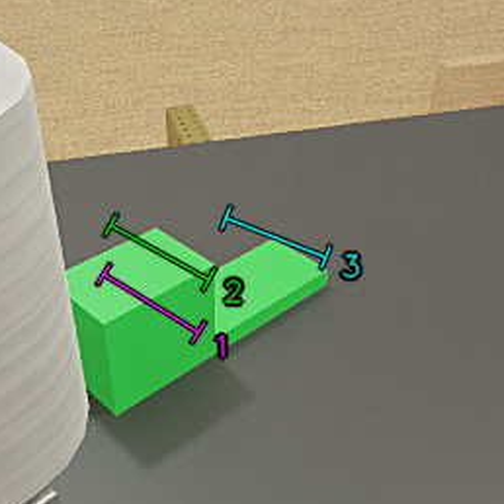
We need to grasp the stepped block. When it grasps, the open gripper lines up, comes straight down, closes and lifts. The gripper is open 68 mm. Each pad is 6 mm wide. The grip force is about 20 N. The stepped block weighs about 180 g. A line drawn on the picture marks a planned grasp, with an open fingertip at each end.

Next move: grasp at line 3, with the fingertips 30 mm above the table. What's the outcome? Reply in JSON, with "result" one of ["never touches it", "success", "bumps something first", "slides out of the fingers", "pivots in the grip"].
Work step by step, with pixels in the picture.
Open fingertips: (225, 218) and (325, 257)
Way in: clear.
Between the pads: nothing. They close 19 mm short of it.
Answer: {"result": "never touches it"}
